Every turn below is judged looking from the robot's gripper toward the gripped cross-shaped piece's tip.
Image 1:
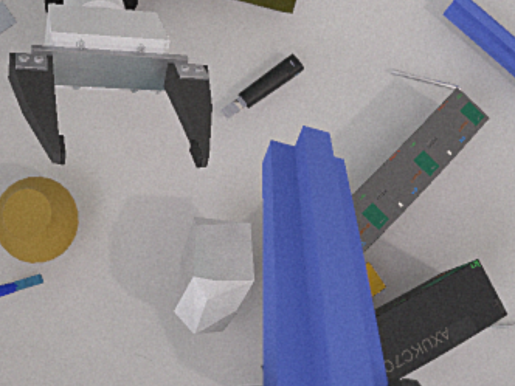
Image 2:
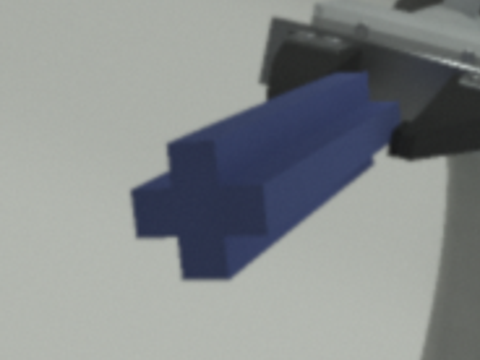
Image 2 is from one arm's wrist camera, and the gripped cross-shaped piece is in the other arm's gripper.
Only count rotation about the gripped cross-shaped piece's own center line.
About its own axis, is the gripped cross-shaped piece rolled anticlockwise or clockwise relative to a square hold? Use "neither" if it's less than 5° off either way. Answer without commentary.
Clockwise

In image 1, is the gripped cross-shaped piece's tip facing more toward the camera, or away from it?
Away

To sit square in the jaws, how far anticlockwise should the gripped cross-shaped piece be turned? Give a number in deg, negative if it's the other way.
17
